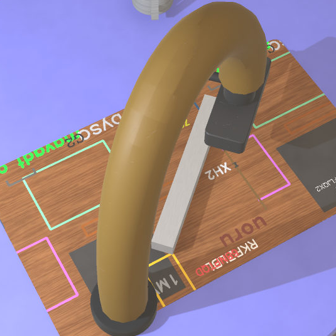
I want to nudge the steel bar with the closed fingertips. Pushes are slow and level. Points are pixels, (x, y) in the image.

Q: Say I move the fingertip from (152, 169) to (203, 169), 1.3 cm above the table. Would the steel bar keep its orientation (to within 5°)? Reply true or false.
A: true

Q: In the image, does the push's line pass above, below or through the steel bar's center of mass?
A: Through it

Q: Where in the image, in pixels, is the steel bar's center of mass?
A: (189, 170)
